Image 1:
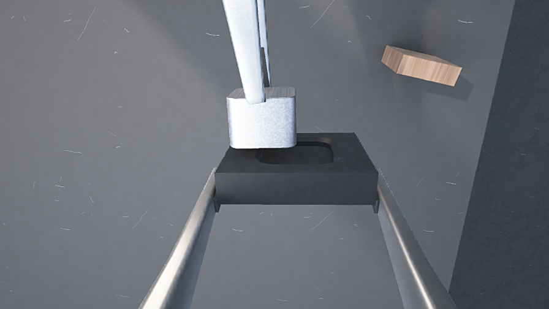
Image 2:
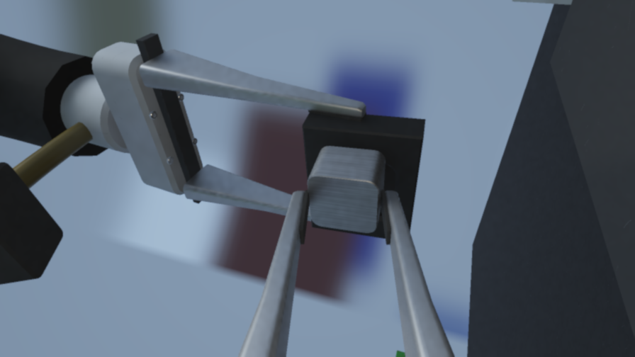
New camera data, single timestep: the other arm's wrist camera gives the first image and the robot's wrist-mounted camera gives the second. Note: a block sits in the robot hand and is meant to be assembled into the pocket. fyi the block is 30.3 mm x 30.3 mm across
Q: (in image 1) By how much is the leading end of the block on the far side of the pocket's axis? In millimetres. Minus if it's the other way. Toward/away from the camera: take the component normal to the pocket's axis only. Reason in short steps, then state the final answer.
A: Image 1: leading end at (264,138), pocket at (297,149)
Image 2: leading end at (352,174), pocket at (358,190)
Let g be the gap along the axis, d the offset away from image 1's camera, and s the offset to the right in image 1
s ≈ -15.5 mm
In image 1 it looks 5.2 mm out along the axis: 0.94 g + 0.33 d + 0.02 s = 5.2
In image 2 it looks -4.9 mm across the axis (right is positive): 0.97 d + 0.23 s = -4.9
Solving: g = 6.3 mm, d = -1.4 mm
Answer: -1.4

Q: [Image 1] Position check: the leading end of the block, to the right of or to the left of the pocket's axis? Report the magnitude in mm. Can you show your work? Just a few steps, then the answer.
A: Leading end at (264,138), pocket at (297,149)
Gap along the axis ≈ 6.2 mm
Pushed straight in, it lands at (265,150)
Its miss has a component of 31.6 px left
Scale that way ≈ 2.03 px/mm
Offset = 31.6 / 2.03 = 15.6 mm
Answer: Left, 15.6 mm

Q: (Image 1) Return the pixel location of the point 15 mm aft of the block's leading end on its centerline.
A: (263,107)

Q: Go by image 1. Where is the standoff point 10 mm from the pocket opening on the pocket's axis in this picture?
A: (296,129)

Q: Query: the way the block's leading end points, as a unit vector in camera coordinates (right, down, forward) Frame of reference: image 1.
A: [0.03, 0.94, 0.35]

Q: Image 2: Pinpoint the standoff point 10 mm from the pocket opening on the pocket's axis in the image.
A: (354,204)

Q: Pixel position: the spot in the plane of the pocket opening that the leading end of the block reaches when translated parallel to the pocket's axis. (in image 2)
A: (354,166)
